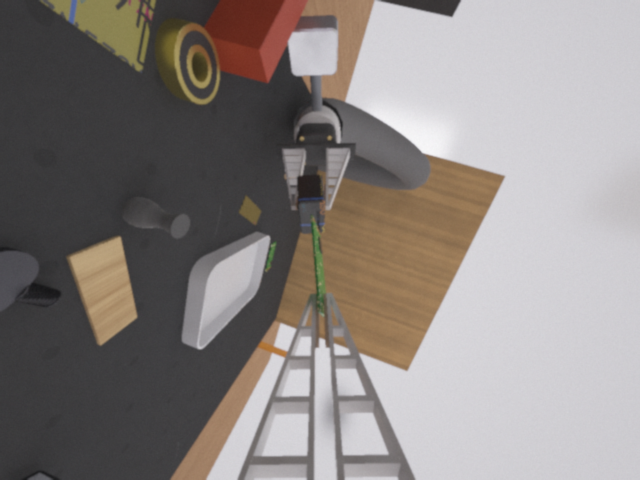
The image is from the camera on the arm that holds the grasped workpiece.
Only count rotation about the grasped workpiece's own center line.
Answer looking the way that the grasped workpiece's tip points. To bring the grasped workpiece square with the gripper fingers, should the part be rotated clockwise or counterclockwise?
Clockwise
